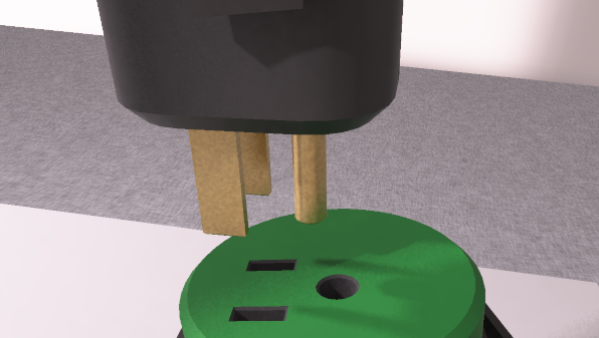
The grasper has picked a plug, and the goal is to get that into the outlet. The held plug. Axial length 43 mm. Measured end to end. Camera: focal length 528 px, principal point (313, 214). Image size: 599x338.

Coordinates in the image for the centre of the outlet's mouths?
(299, 287)
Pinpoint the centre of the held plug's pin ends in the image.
(272, 215)
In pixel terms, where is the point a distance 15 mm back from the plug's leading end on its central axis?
(266, 119)
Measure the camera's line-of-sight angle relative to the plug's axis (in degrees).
61 deg
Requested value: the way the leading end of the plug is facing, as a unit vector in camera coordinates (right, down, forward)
[0.02, 0.87, 0.49]
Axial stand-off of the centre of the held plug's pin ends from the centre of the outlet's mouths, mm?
10.5 mm
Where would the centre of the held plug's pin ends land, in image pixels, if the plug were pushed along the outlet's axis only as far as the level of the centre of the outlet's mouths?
(279, 273)
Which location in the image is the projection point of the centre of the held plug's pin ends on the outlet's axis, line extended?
(292, 227)
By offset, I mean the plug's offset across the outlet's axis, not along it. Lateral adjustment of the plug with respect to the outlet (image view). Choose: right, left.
Right
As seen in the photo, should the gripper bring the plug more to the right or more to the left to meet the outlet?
It should bring it more to the right.
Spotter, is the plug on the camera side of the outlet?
No
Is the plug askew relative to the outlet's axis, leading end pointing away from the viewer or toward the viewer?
Away
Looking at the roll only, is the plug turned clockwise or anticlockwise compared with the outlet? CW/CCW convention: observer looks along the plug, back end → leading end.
Clockwise
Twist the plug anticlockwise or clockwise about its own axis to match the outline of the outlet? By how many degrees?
Anticlockwise, 7 deg
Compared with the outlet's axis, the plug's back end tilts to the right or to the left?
Right
